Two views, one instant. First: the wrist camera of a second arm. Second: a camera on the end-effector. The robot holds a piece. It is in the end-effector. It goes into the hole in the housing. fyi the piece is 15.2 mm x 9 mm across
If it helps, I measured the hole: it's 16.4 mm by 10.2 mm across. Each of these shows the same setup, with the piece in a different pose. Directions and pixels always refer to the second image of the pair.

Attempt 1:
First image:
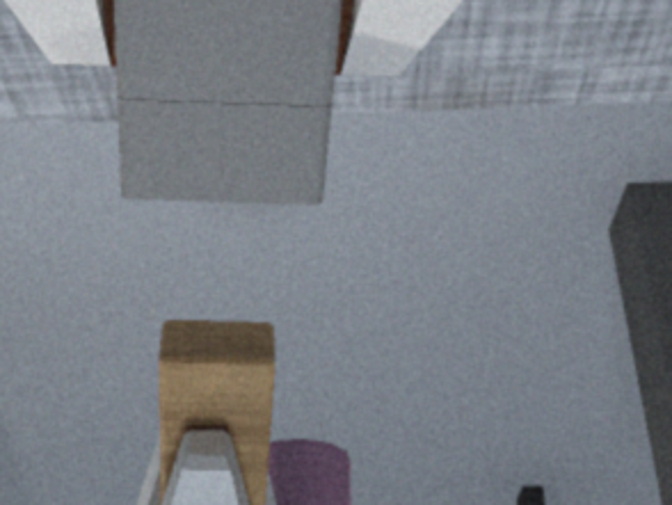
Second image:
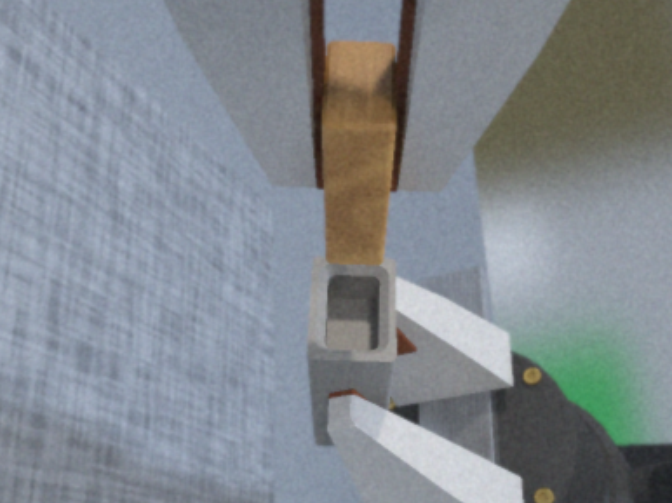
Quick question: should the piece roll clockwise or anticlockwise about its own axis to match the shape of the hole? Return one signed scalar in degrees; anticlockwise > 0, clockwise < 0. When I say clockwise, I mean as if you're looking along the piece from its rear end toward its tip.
0

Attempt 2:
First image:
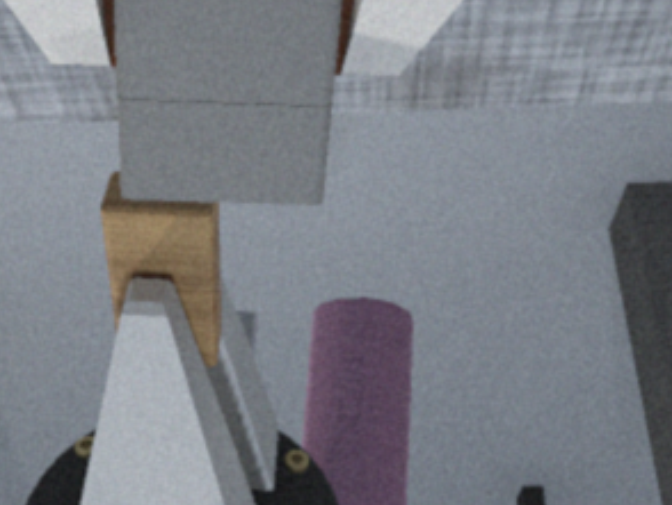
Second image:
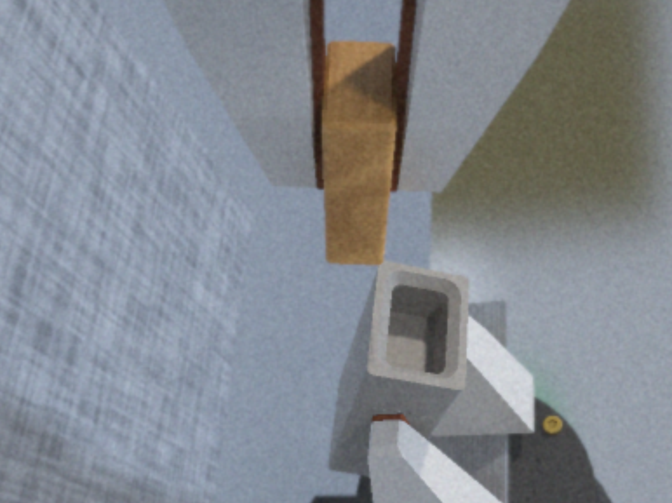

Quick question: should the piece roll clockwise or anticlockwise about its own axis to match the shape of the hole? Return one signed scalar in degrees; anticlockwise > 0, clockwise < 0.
-5

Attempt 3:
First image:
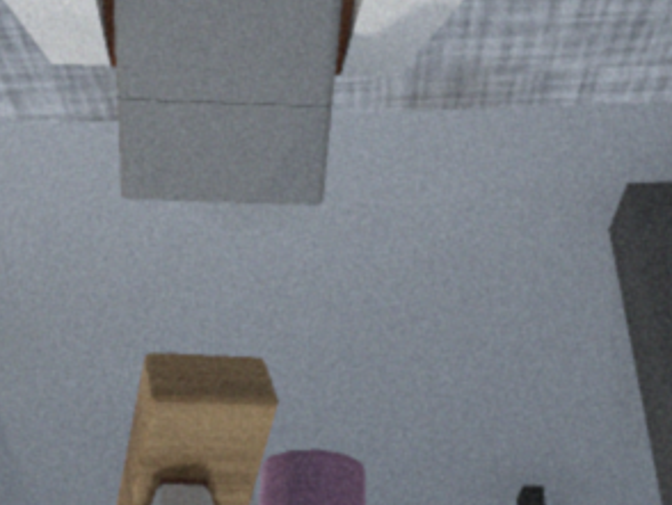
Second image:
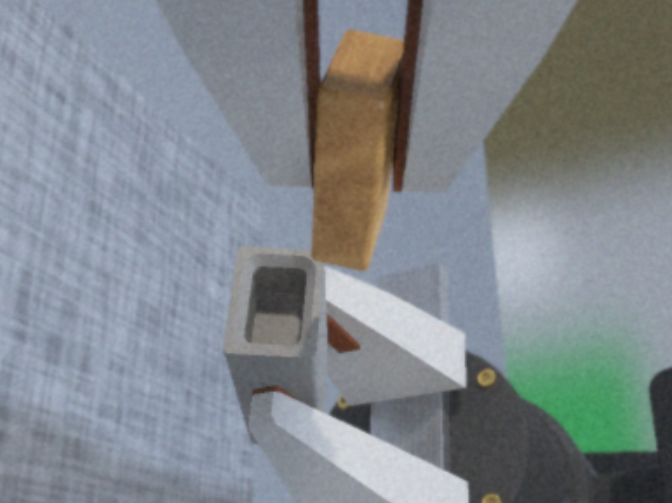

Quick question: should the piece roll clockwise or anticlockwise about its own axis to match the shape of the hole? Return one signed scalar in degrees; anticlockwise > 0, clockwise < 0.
11

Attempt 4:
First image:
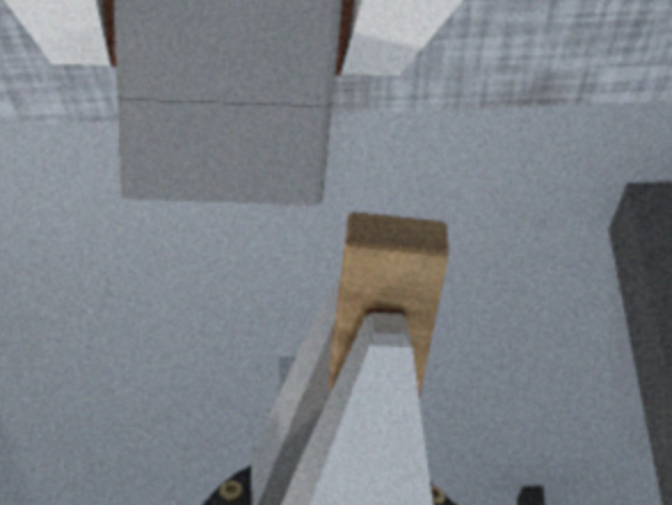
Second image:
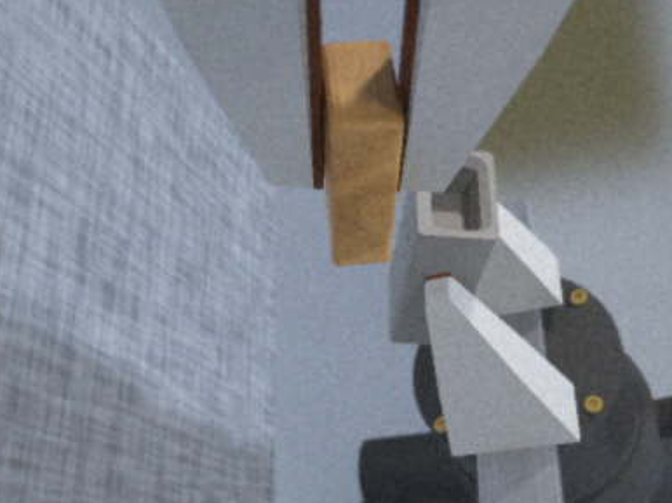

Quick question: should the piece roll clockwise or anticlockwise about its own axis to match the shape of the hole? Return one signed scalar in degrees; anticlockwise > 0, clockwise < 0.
-8
